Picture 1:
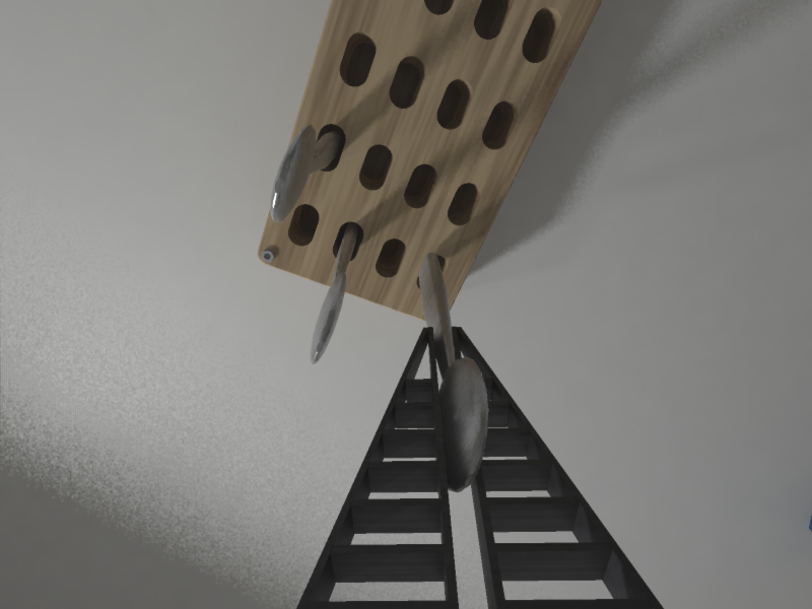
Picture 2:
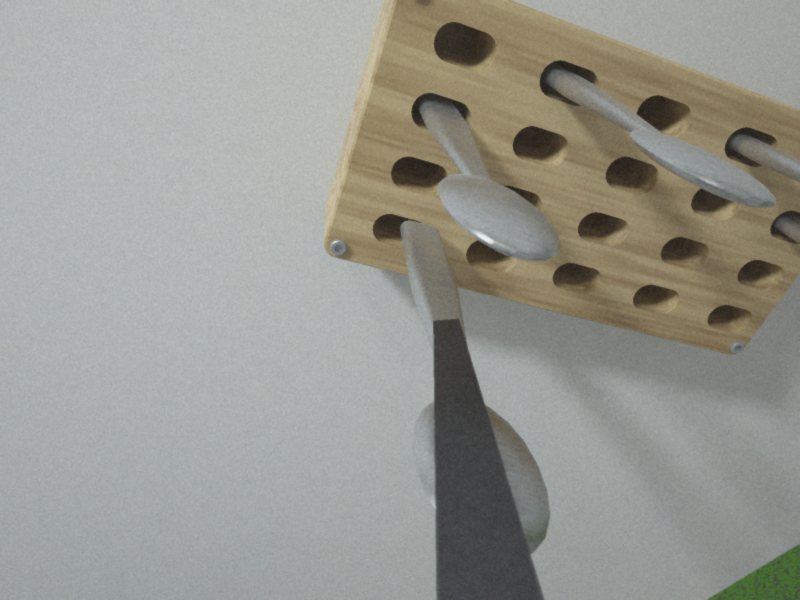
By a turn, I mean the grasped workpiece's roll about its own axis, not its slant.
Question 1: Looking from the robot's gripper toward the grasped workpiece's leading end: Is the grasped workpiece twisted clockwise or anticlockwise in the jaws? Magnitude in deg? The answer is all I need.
clockwise, 23 degrees
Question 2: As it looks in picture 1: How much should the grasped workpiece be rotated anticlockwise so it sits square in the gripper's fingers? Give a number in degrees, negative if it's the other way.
23
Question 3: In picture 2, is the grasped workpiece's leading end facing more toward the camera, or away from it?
away
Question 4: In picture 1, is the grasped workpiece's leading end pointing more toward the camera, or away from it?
away
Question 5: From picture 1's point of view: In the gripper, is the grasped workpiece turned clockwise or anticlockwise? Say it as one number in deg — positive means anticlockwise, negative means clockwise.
-23
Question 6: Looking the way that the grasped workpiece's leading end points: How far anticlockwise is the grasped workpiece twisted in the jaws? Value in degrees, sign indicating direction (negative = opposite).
-23
